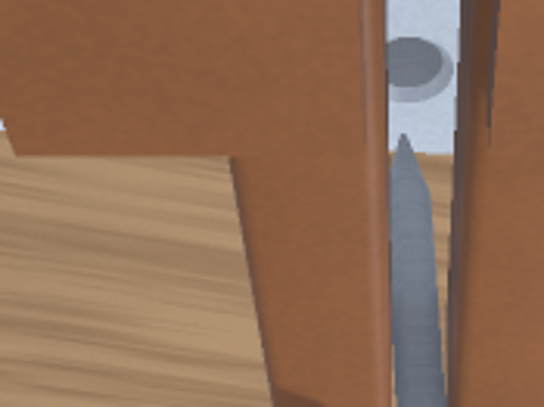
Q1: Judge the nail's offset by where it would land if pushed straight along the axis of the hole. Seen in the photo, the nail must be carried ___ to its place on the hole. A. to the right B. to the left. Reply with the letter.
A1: A

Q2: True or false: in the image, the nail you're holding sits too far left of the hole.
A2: True

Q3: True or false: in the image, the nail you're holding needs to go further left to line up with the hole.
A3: False

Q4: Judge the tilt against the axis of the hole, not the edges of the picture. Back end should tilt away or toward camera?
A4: toward

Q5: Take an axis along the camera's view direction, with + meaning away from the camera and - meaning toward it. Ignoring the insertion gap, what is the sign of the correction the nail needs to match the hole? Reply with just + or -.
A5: -
